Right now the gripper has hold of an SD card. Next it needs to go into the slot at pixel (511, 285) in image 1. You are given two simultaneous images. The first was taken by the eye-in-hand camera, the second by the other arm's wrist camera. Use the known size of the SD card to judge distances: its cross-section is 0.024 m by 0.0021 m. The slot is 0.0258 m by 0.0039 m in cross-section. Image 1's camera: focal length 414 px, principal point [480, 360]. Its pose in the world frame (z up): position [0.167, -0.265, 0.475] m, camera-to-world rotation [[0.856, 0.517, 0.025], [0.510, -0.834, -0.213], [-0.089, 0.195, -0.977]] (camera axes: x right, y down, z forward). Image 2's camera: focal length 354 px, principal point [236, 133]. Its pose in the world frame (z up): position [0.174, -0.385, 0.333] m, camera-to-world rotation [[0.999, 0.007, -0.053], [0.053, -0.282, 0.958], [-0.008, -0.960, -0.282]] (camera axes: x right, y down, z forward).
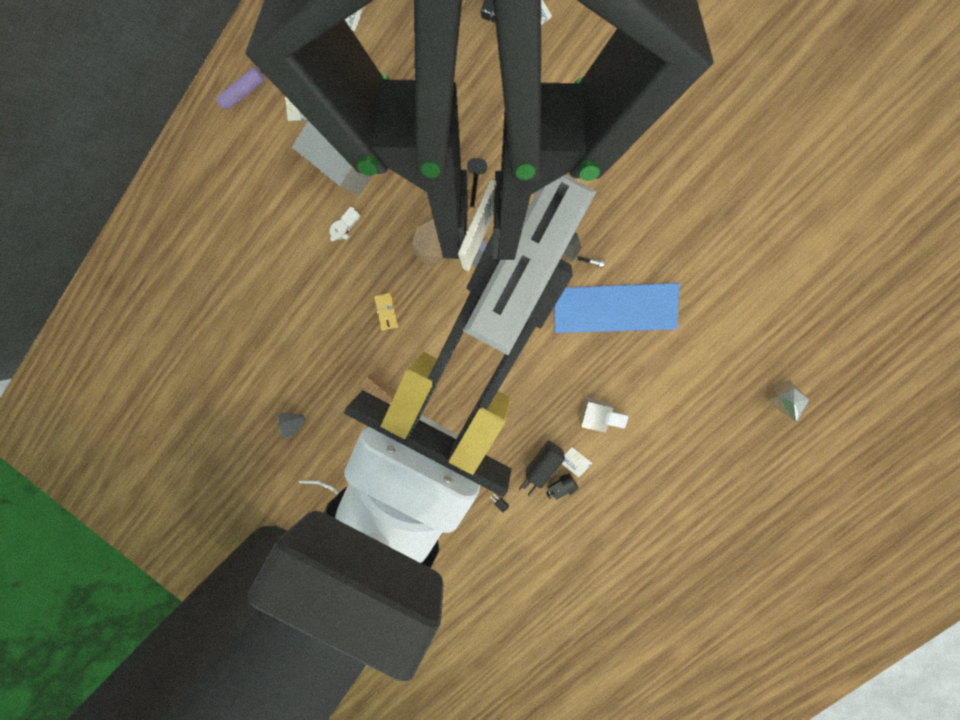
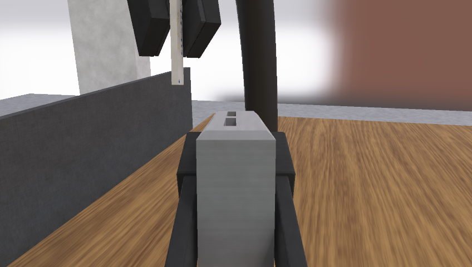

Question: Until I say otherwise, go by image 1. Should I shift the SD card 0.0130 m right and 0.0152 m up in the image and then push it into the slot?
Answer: No. That move goes the wrong way. Twist the SD card 4.1° clockwise, as seen from its tail end. Shift the SD card 0.0130 m right and 0.0152 m down in the image. Then push it straight in.
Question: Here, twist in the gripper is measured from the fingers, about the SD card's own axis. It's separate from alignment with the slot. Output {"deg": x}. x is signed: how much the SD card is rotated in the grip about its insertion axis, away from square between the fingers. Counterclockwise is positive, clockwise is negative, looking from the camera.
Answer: {"deg": -22.4}
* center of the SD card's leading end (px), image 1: [479, 240]
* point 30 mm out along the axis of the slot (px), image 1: [516, 275]
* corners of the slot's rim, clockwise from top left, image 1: [522, 254], [530, 259], [500, 315], [492, 311]
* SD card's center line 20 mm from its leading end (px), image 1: [478, 227]
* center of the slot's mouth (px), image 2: [230, 121]
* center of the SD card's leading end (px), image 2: [178, 85]
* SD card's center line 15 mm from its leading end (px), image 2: [177, 41]
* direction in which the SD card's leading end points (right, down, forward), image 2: [0.00, 0.99, 0.14]
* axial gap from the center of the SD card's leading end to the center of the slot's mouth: 0.0122 m
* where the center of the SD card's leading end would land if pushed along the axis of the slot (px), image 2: [179, 119]
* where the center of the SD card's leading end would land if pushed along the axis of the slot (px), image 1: [479, 247]
